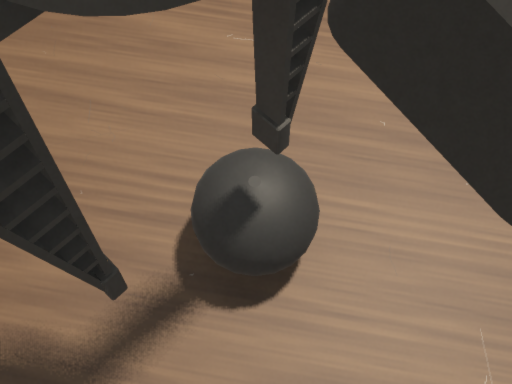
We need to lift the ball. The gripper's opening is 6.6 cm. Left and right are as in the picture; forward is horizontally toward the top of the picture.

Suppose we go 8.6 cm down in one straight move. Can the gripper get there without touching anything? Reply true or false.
false
